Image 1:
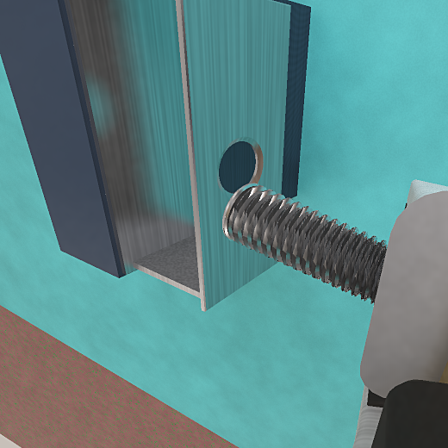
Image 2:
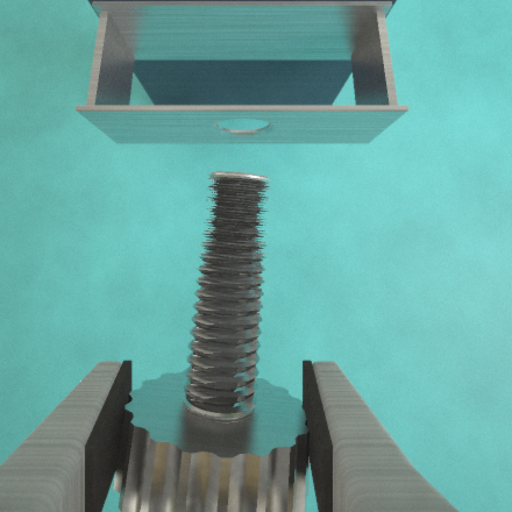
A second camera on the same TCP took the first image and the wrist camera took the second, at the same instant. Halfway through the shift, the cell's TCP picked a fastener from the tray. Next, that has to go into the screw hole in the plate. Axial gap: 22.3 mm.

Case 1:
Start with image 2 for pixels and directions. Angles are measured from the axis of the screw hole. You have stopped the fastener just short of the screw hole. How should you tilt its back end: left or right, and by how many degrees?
Right, 5.2°

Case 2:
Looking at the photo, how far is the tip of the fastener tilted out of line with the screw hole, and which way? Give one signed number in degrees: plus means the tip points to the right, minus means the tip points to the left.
5.2°

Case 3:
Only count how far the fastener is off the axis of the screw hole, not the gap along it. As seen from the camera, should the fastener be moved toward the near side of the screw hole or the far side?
far

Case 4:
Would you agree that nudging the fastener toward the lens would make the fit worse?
Yes

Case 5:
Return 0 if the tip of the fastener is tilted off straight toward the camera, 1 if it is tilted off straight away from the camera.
0

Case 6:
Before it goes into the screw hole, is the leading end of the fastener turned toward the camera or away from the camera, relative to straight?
toward
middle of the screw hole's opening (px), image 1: (241, 168)
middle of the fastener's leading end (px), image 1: (242, 211)
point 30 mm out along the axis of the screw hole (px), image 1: (310, 194)
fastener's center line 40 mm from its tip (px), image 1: (358, 263)
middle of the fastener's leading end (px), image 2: (240, 175)
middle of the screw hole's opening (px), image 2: (243, 128)
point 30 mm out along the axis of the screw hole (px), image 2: (242, 208)
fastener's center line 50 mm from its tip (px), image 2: (222, 362)
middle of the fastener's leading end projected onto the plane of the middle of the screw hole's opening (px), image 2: (240, 106)
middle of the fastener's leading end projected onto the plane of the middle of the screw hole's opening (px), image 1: (184, 187)

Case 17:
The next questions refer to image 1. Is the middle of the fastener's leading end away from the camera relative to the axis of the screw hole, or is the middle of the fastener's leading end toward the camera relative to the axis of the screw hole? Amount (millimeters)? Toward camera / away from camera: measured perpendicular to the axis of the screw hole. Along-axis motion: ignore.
toward, 21 mm
